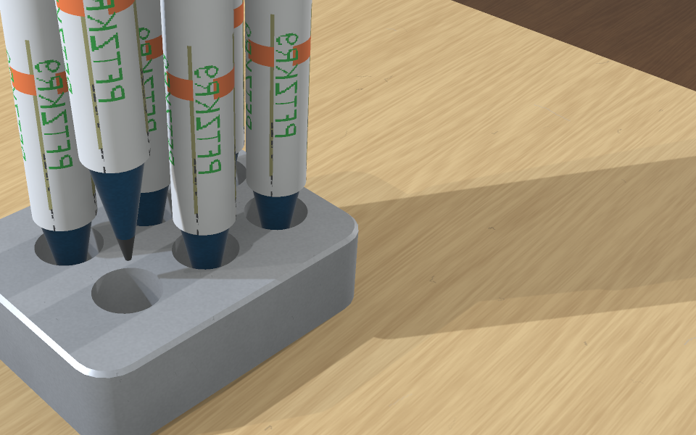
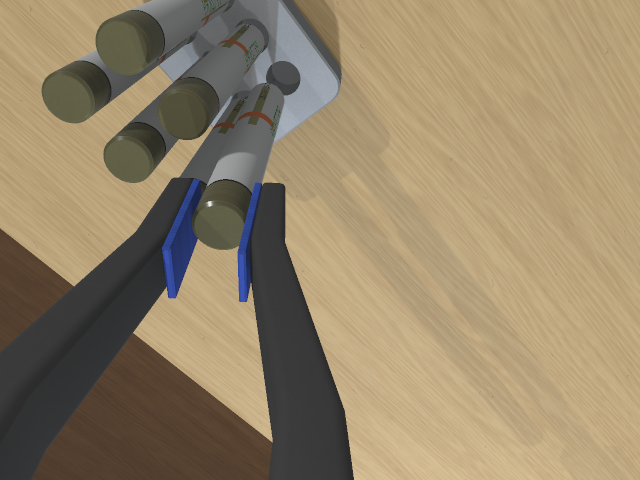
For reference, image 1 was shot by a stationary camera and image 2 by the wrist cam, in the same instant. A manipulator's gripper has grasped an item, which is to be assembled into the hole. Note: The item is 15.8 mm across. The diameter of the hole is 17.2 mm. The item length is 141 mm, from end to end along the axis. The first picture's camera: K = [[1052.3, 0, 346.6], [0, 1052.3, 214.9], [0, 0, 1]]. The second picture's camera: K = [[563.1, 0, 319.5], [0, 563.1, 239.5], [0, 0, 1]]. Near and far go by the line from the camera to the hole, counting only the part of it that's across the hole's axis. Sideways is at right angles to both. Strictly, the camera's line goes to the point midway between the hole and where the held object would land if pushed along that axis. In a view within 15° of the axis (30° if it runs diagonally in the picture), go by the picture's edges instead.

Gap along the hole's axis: 6.7 mm

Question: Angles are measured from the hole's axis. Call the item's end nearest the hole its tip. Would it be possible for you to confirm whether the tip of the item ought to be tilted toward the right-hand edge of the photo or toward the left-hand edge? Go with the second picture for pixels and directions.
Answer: It ought to be tilted toward the right-hand edge.
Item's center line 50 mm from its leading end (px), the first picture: (105, 78)
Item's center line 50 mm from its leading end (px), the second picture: (261, 115)
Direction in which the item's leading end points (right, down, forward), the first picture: [-0.03, 0.79, 0.61]
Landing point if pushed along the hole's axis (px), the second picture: (275, 77)

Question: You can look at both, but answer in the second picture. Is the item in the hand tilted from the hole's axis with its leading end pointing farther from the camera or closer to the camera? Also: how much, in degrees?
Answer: 0°
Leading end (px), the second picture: (273, 80)
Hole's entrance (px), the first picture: (127, 290)
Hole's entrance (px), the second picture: (283, 78)
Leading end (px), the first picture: (128, 258)
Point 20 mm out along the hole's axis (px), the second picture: (278, 89)
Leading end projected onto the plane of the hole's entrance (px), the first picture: (130, 280)
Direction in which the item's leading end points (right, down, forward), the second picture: [0.03, -0.52, 0.85]

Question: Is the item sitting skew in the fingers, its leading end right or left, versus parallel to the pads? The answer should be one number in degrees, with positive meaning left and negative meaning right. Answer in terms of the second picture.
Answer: -1
